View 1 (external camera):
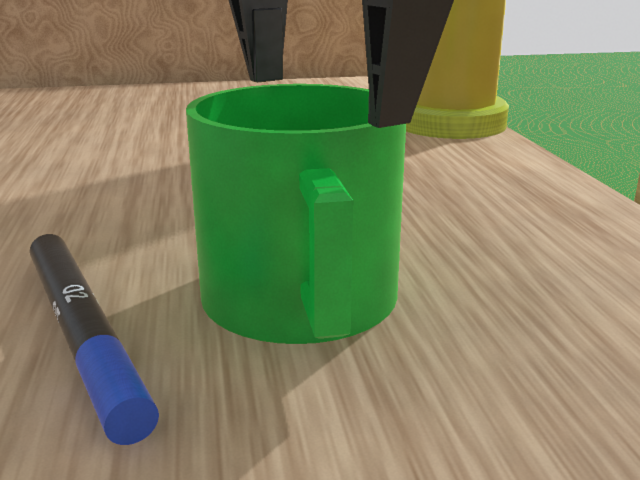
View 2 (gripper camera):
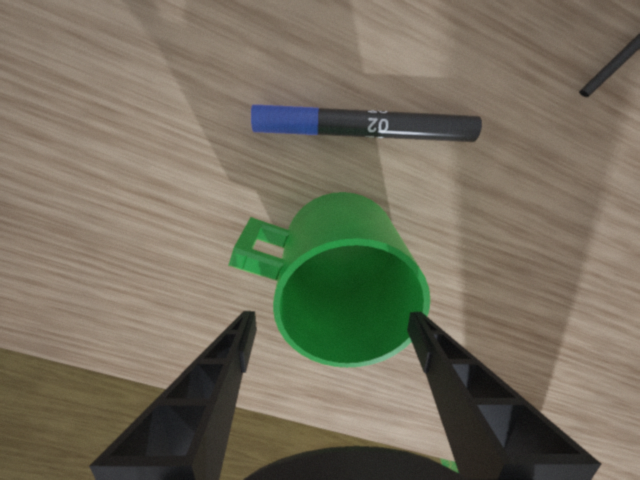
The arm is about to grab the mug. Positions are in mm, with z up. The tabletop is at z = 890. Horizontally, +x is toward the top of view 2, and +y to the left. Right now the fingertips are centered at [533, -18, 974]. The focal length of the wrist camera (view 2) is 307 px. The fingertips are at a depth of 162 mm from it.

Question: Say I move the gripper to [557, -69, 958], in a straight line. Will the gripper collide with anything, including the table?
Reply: Yes

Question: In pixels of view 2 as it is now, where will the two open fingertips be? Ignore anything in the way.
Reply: [353, 263] and [499, 265]

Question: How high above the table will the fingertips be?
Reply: 68 mm

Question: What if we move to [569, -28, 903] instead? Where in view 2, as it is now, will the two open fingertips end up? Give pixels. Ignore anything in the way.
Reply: [285, 209] and [401, 210]

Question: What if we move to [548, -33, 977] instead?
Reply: [283, 299] and [443, 300]

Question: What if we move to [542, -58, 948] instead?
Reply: [331, 277] and [466, 278]

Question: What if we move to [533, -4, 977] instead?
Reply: [228, 323] and [383, 324]

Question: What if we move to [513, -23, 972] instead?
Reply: [269, 345] and [411, 346]

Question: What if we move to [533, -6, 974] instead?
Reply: [233, 320] and [385, 321]

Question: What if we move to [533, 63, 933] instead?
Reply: [140, 279] and [265, 280]

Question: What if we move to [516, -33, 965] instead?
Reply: [288, 333] and [426, 334]
